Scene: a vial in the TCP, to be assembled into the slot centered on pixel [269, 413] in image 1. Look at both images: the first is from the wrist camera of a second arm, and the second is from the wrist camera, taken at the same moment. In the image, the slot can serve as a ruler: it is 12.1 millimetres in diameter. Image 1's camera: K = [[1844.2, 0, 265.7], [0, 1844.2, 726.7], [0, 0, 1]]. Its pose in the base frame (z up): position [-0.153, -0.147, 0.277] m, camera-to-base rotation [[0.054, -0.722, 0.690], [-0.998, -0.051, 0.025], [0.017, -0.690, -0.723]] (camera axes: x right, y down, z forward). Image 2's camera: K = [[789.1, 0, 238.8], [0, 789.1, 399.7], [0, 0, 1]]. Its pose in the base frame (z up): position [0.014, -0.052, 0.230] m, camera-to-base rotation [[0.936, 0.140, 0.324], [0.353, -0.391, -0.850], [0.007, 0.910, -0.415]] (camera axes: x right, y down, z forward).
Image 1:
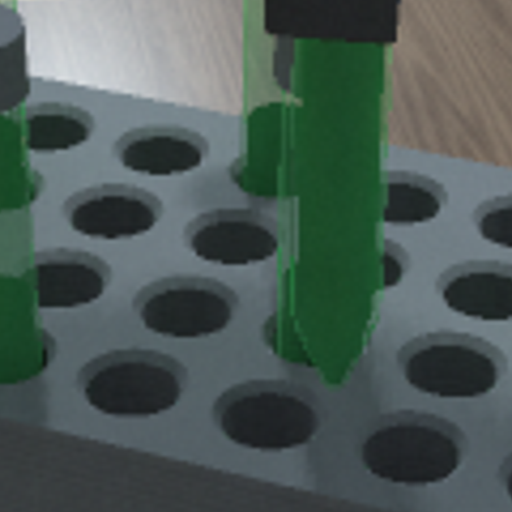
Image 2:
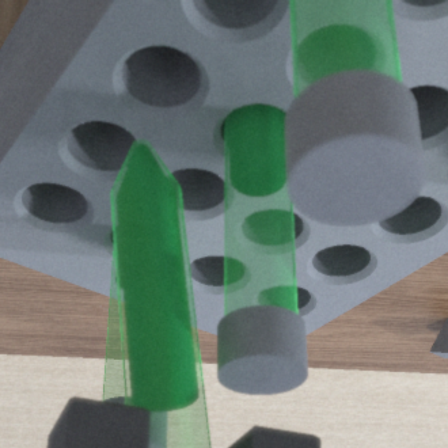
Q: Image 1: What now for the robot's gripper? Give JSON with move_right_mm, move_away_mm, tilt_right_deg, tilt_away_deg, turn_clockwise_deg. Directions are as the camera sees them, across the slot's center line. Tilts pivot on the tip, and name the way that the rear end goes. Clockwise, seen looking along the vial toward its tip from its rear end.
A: {"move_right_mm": -7.8, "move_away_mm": 1.0, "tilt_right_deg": 1, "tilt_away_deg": -7, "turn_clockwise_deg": 0}
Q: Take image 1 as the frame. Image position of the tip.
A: (333, 384)
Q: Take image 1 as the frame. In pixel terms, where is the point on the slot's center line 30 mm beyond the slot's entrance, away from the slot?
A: (274, 198)
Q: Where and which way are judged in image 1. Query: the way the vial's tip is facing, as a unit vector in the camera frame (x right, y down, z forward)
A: [0.00, 0.77, 0.64]
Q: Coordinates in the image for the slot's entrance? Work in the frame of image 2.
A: (161, 84)
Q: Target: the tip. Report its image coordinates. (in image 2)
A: (141, 144)
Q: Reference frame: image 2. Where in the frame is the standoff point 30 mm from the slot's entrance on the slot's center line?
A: (153, 249)
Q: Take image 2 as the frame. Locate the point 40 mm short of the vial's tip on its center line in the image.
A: (163, 375)
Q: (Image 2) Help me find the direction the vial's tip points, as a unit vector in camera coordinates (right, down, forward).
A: [-0.12, -0.91, 0.39]
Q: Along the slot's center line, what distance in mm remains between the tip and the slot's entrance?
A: 5.4 mm
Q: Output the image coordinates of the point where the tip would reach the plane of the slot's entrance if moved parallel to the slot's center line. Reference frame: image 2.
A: (142, 118)
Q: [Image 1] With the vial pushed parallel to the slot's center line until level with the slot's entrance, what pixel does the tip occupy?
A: (331, 420)
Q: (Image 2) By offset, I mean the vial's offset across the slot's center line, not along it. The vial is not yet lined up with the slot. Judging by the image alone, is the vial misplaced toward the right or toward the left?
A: Toward the left
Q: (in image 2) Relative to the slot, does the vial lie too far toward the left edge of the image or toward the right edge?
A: It lies too far toward the left edge.
